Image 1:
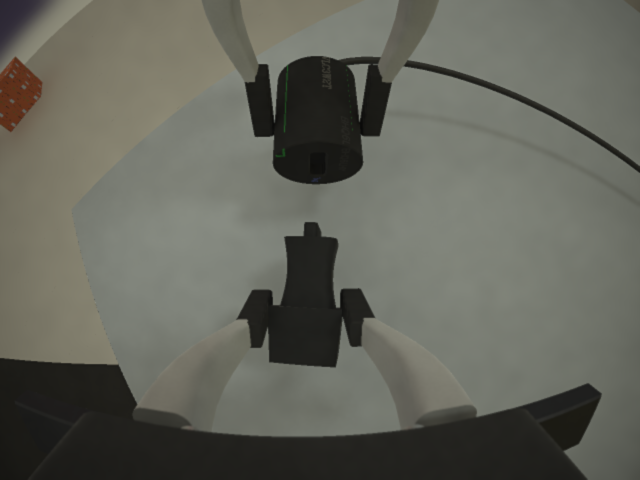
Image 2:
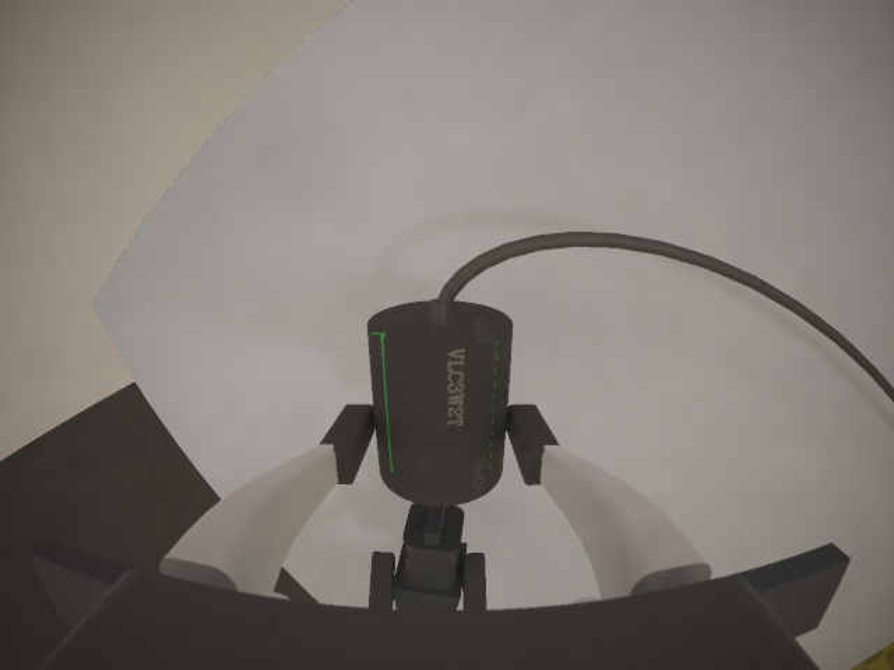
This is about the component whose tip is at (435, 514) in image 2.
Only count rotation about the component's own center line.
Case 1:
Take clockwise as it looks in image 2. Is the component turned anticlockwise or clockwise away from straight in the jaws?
clockwise
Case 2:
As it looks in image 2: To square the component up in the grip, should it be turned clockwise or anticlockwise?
anticlockwise
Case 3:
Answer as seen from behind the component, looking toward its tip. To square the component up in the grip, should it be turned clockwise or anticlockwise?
clockwise
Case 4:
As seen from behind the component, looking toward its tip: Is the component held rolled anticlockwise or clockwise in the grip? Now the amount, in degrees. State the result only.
anticlockwise, 7°
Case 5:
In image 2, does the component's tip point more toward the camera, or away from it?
toward
